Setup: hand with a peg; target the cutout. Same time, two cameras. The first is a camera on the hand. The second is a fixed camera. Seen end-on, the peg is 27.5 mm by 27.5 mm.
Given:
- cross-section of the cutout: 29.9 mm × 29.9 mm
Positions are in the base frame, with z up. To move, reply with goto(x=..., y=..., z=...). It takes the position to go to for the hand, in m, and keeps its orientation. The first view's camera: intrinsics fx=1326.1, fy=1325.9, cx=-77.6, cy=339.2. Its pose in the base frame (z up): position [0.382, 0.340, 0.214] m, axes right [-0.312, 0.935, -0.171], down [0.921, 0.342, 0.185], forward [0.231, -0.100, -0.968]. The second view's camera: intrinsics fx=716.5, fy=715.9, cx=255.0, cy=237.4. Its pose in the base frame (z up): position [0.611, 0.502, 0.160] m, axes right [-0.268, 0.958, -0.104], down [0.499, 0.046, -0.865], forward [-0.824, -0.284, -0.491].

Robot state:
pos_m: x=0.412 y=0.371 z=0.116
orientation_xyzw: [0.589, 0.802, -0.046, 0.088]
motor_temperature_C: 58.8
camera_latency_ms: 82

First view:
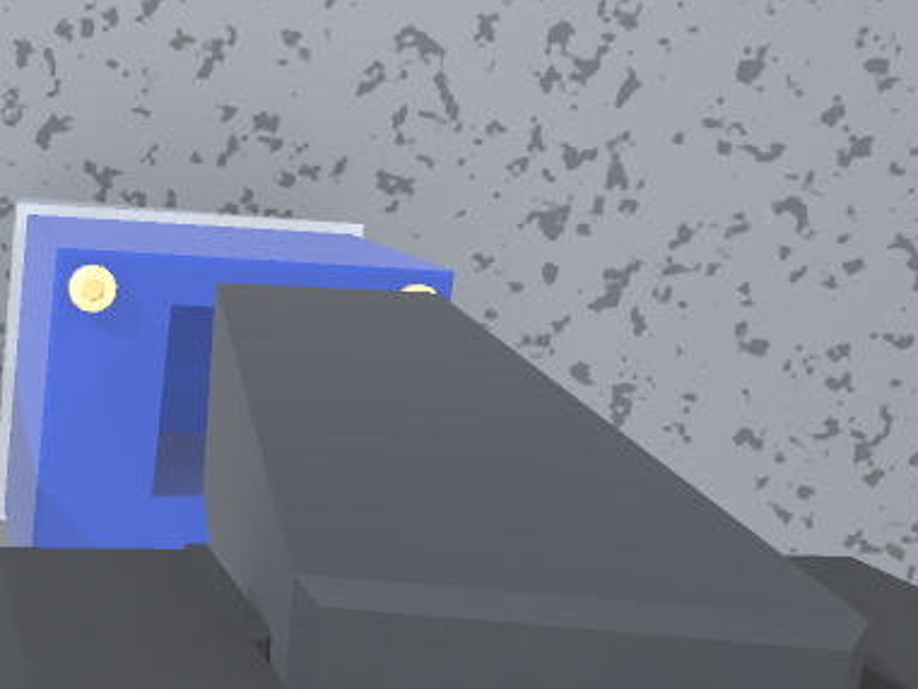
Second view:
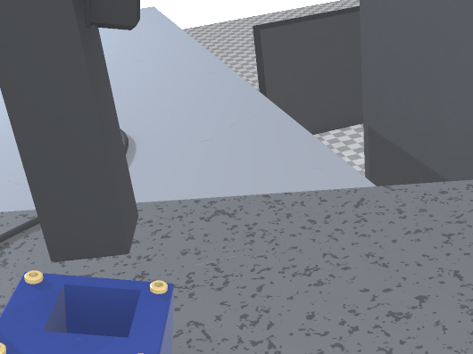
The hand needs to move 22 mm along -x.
goto(x=0.390, y=0.371, z=0.116)
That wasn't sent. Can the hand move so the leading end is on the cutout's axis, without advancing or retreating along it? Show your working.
Now at x=0.412 y=0.371 z=0.116
Move by x=0.008 y=0.002 z=0.000
x: 0.412 + 0.008 = 0.420
y: 0.371 + 0.002 = 0.373
z: 0.116 + 0.000 = 0.116
Final answer: goto(x=0.420, y=0.373, z=0.116)
